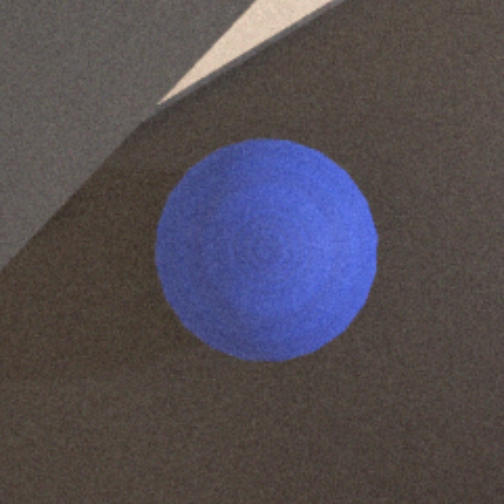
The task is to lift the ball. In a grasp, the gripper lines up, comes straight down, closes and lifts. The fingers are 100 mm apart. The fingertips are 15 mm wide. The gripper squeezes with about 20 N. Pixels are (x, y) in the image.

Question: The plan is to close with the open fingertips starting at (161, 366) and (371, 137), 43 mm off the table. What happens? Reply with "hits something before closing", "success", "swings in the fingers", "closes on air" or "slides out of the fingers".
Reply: success
